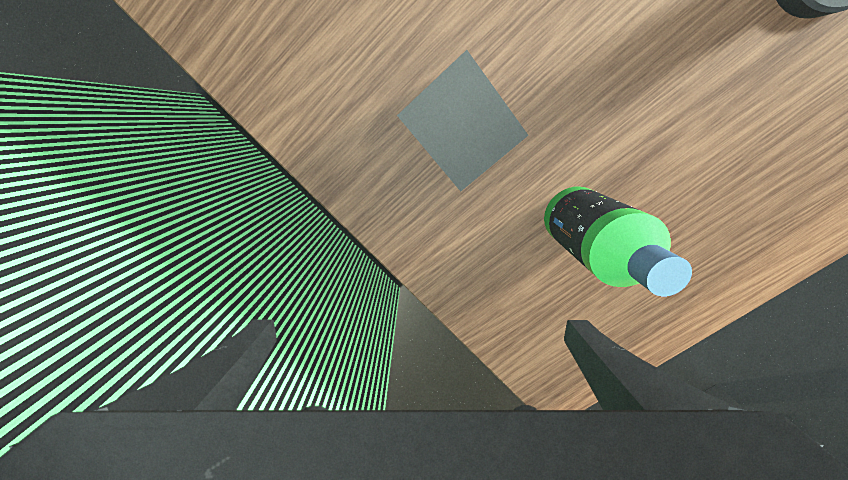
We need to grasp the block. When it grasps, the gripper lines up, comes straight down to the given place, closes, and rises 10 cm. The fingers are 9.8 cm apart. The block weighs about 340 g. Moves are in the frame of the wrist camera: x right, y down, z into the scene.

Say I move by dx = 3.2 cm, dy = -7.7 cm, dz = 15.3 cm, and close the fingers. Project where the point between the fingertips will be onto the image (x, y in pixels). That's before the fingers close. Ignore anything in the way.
(462, 180)

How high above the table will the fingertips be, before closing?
6.7 cm

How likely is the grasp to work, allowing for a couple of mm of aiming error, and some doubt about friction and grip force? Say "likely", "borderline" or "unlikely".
unlikely

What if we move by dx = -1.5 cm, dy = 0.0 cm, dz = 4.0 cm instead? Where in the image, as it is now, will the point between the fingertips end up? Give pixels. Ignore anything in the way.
(389, 305)

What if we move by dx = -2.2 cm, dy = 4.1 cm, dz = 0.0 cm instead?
(354, 451)

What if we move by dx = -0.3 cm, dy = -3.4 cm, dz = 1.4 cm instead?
(412, 229)

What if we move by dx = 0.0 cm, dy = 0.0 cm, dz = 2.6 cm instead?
(421, 311)

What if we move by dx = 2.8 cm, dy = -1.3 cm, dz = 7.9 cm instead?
(471, 270)

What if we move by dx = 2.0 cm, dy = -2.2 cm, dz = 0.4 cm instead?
(477, 263)

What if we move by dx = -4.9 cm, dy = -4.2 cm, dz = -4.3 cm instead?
(184, 184)

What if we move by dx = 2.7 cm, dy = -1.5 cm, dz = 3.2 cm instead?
(483, 275)
